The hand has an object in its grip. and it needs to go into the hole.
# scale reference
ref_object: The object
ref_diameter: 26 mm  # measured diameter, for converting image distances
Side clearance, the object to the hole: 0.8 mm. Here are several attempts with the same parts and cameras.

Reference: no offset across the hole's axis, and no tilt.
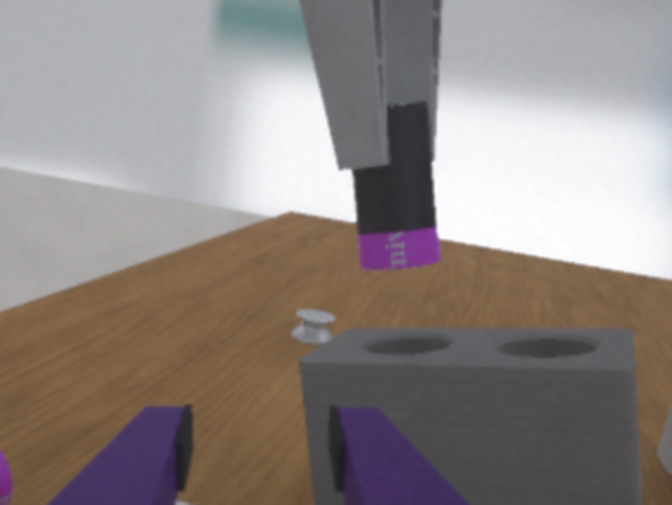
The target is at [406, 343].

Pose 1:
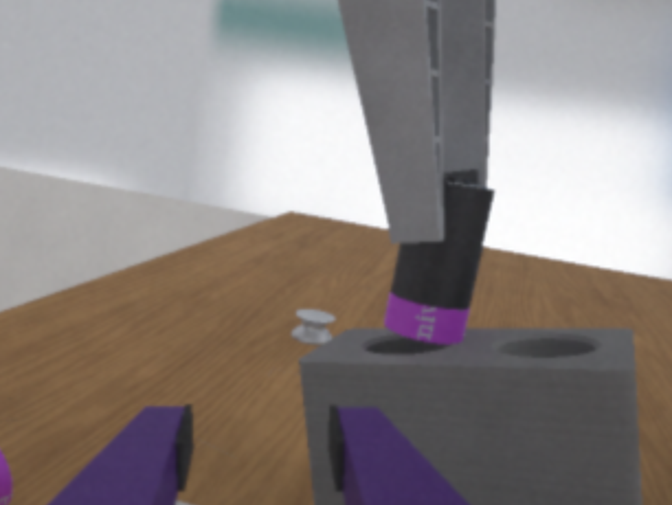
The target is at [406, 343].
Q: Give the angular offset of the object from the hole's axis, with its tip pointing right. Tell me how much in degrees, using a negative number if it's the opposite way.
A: -16
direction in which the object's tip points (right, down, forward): [-0.15, 0.97, 0.20]
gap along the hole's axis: 3.4 mm

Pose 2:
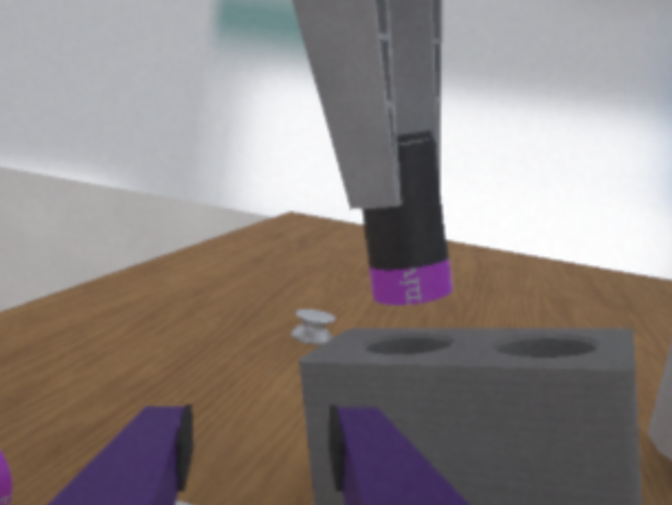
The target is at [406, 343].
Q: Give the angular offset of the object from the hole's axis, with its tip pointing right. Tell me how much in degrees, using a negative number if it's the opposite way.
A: 2
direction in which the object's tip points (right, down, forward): [0.16, 0.97, 0.18]
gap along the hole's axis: 15.8 mm

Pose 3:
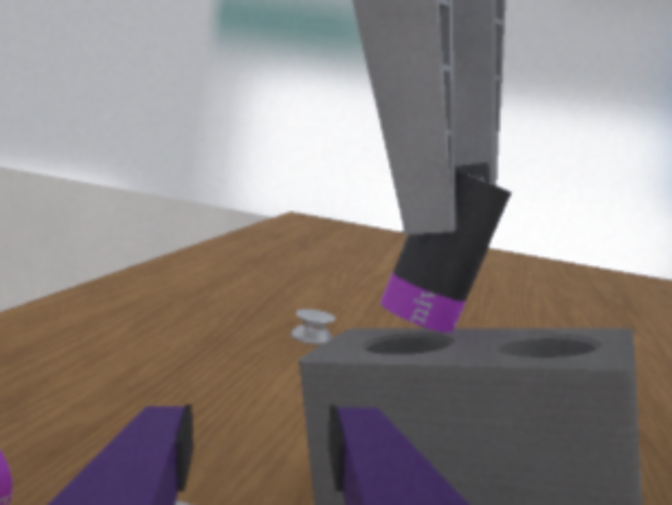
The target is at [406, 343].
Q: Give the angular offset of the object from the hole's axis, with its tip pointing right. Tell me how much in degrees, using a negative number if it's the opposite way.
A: -26
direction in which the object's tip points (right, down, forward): [-0.33, 0.92, 0.20]
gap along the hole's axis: 7.3 mm

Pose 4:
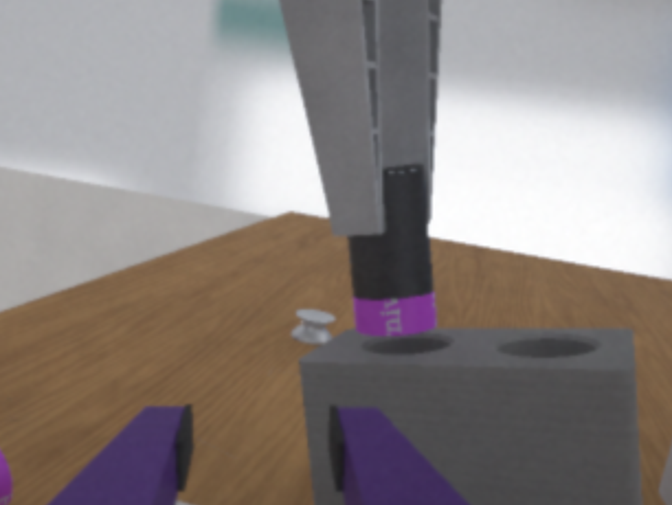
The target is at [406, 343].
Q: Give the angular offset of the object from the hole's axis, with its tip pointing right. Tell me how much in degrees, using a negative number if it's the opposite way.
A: 0
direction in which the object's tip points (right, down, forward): [0.11, 0.99, 0.10]
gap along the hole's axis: 6.5 mm

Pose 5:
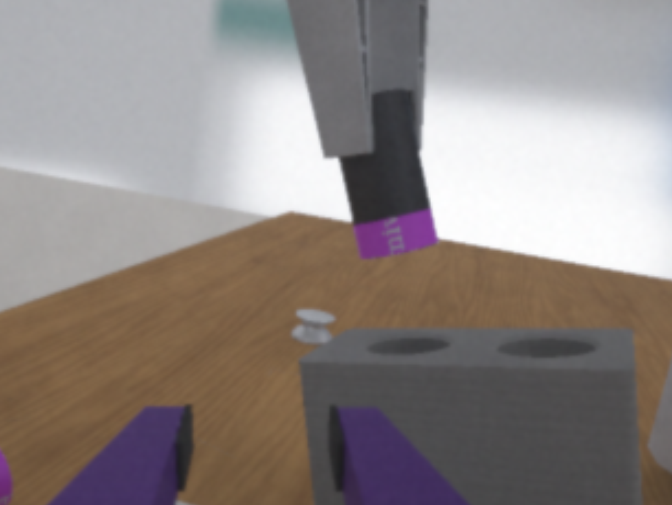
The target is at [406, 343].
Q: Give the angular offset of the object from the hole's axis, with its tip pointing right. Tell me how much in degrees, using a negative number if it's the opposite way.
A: 7
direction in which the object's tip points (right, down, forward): [0.23, 0.97, 0.07]
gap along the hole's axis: 31.2 mm

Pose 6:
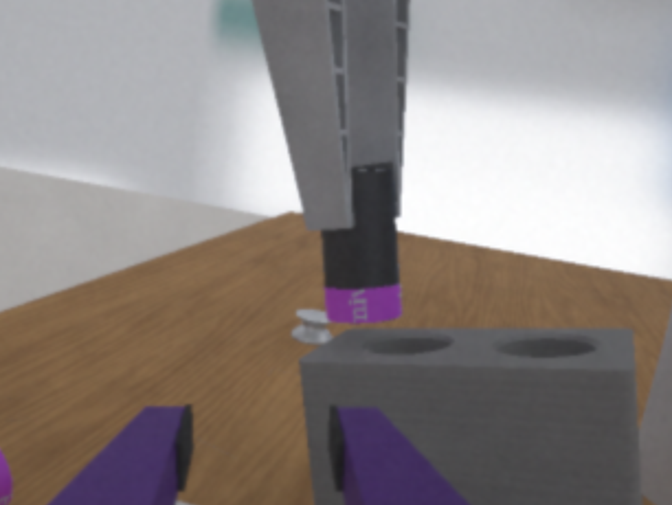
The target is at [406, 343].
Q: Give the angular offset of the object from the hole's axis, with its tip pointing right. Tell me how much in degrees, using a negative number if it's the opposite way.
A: -2
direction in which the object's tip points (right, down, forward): [0.07, 0.99, 0.10]
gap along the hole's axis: 8.5 mm
